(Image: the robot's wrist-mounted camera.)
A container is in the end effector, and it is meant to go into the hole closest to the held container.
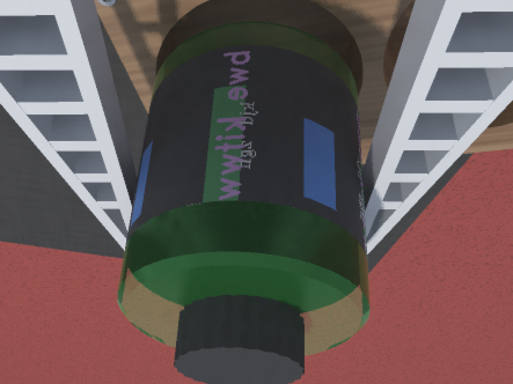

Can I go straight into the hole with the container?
Yes. It's lined up and straight, so slide it straight in.

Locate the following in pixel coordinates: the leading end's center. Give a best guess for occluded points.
(254, 104)

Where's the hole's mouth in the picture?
(257, 85)

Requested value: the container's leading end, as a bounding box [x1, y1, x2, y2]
[160, 23, 349, 164]

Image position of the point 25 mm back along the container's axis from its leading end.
(250, 172)

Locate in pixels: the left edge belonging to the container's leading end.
(161, 100)

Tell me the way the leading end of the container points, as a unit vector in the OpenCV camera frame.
[0.07, -0.89, 0.46]

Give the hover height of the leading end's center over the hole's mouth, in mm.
9 mm

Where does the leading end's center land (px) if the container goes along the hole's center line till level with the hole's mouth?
(255, 83)
